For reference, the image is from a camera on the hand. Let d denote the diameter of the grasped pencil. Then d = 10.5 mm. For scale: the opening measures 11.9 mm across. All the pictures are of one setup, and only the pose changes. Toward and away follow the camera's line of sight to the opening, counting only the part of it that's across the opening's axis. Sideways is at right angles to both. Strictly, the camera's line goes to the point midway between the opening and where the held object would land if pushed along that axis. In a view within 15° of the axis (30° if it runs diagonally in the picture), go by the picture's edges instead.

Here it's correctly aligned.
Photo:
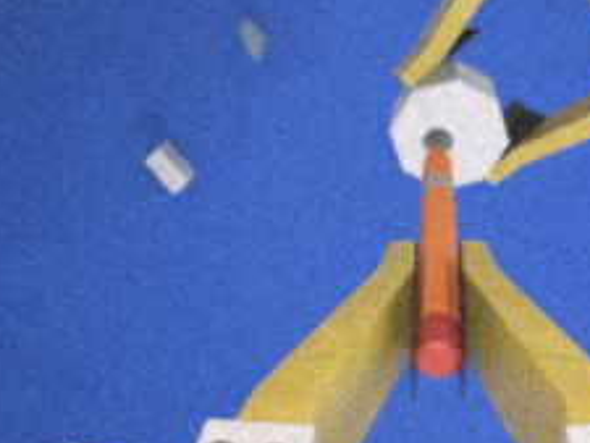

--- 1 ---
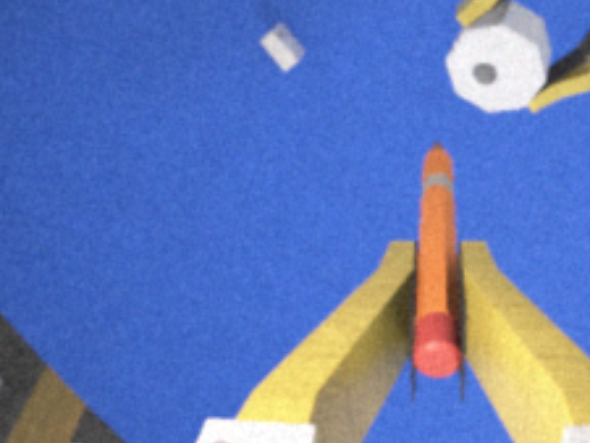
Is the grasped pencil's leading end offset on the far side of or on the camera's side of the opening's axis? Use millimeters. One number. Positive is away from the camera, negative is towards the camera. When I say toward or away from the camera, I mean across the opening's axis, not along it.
3.2
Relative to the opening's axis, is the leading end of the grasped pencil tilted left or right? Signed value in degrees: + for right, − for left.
-9
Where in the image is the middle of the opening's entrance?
(484,73)
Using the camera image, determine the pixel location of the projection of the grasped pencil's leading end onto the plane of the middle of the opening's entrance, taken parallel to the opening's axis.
(466,73)

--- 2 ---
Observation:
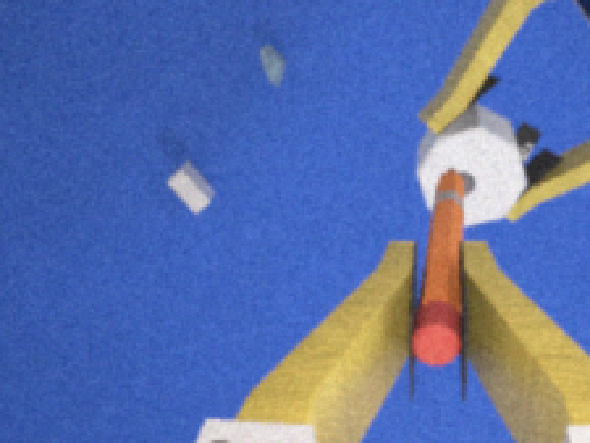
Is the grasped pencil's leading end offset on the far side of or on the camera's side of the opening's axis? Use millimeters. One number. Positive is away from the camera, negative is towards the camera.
-12.1
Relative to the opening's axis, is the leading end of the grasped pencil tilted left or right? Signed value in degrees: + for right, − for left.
2
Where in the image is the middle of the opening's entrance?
(461,183)
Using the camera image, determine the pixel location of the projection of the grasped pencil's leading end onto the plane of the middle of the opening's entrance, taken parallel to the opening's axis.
(451,157)

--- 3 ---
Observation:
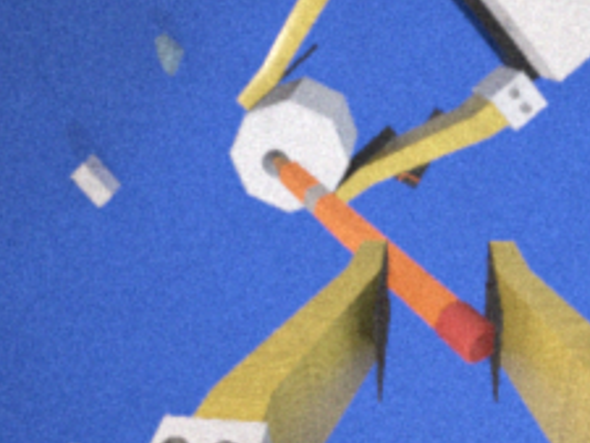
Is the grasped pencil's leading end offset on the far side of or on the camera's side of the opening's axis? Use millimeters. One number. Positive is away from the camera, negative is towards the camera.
-4.1
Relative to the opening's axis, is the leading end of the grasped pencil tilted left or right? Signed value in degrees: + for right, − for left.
-29
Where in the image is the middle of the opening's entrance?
(276,163)
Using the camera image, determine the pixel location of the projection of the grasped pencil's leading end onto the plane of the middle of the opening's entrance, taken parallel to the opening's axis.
(275,152)

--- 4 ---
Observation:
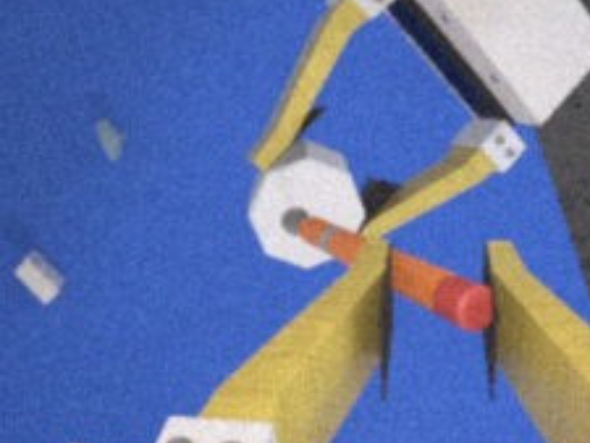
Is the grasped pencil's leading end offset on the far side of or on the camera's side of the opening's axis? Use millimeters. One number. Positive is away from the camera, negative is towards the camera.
-0.6
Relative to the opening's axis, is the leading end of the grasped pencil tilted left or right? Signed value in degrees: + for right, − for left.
-17
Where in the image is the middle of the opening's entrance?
(296,221)
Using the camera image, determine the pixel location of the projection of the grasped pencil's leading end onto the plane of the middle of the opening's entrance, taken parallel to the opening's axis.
(295,220)

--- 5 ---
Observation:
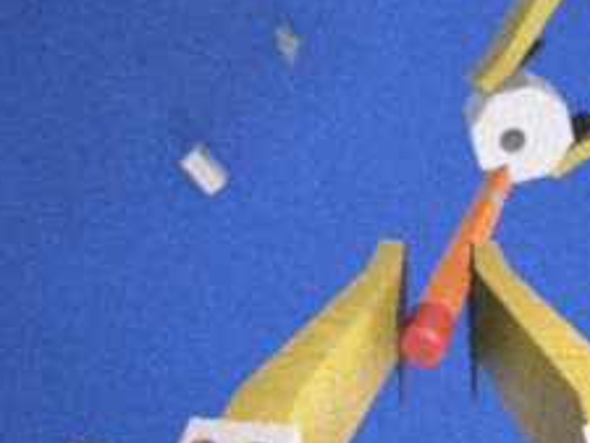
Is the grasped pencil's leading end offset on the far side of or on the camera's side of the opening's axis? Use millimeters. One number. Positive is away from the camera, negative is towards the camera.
-4.7
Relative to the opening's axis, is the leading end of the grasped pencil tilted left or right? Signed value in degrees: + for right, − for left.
14
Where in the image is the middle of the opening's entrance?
(512,140)
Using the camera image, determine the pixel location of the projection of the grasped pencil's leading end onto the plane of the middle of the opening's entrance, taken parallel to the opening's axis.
(495,137)

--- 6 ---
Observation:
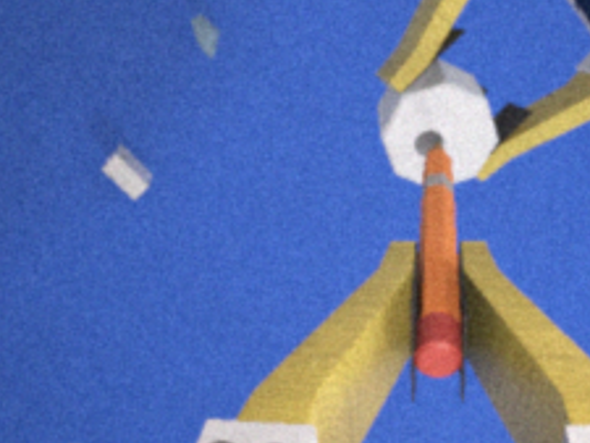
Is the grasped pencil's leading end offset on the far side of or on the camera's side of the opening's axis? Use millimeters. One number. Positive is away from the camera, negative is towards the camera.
-0.8
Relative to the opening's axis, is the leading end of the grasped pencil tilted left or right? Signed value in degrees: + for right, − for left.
6
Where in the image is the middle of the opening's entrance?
(429,144)
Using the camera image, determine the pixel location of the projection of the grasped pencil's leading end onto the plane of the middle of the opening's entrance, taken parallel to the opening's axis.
(437,139)

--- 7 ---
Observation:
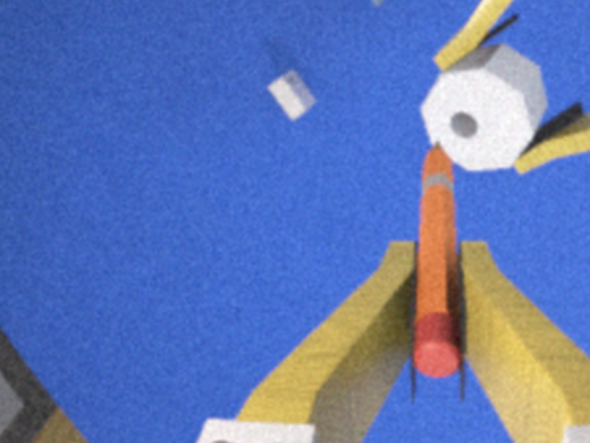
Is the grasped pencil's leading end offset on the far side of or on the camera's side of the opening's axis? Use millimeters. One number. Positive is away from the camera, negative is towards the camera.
6.4
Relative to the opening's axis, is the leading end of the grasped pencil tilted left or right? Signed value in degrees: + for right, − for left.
-13
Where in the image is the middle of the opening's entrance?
(463,125)
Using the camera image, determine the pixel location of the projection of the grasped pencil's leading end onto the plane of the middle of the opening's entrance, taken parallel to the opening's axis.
(446,129)
